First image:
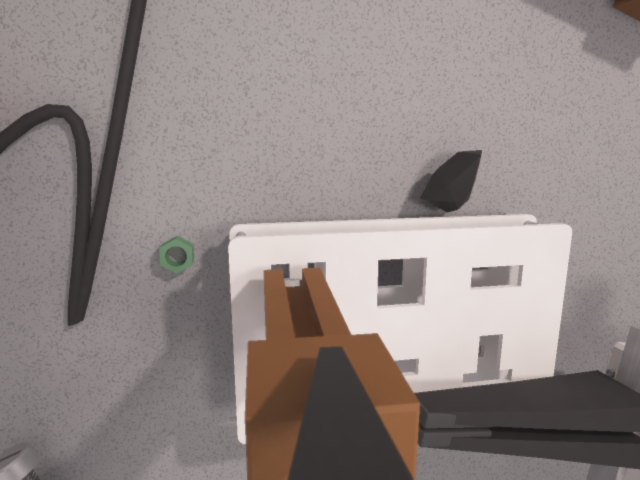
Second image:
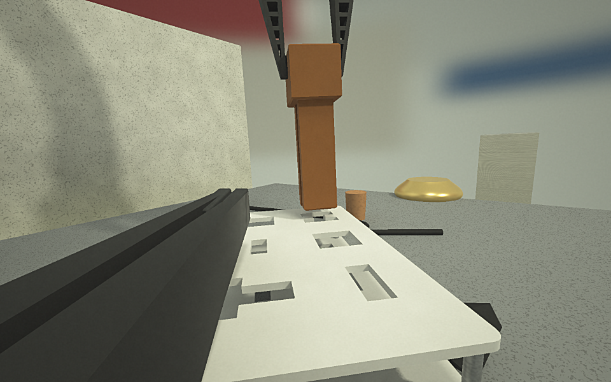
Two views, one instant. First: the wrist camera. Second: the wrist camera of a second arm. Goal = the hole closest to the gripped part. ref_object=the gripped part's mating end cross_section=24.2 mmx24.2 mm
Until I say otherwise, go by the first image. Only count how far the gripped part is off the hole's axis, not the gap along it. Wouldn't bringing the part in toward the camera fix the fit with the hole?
No
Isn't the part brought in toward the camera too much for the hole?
Yes
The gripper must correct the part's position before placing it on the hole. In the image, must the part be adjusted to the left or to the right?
To the right
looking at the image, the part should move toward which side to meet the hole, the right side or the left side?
the right side
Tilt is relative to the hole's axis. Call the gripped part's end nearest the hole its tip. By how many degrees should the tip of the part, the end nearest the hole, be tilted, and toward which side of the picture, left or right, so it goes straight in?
2.4° to the left
